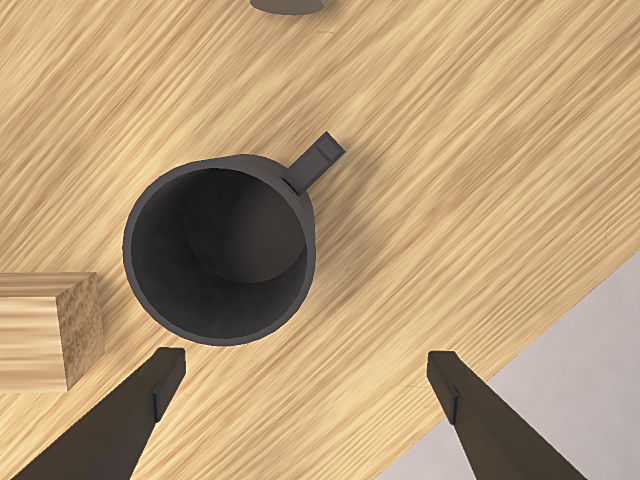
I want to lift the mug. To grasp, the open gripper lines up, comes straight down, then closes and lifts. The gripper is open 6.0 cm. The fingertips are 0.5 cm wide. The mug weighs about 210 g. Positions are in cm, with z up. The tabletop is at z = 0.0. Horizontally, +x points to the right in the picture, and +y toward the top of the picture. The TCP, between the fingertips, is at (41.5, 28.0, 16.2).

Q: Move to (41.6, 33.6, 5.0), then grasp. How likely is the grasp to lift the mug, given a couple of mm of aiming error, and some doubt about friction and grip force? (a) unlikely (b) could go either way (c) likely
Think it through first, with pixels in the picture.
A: Open fingertips: (245, 136) and (374, 139)
Their height above the table: 5.0 cm
Way in: clear.
The fingers overlap it by 2.2 cm from their tips.
They only catch its edge, so the first finger pushes it aside.
Answer: a
